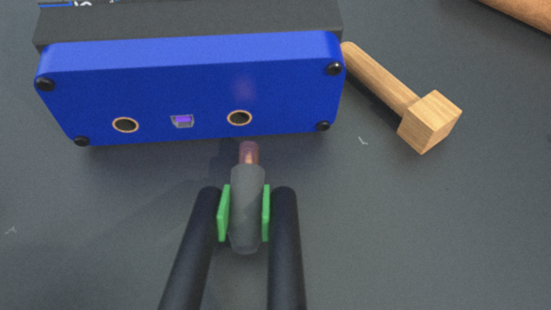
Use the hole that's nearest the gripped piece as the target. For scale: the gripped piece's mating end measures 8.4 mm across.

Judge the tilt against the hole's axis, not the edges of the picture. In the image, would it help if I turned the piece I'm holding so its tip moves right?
No

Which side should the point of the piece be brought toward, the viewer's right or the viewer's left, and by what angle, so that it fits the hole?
The viewer's left, 5°

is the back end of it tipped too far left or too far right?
left

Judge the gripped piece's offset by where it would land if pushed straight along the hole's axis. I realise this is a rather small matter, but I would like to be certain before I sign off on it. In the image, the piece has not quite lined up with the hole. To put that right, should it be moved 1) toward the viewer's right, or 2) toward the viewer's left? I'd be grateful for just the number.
2

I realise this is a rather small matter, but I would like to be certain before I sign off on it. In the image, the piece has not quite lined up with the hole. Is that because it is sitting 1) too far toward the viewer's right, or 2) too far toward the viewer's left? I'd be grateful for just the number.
1

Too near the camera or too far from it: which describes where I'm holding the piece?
Too far from it.

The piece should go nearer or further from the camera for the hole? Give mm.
Nearer, 5 mm.
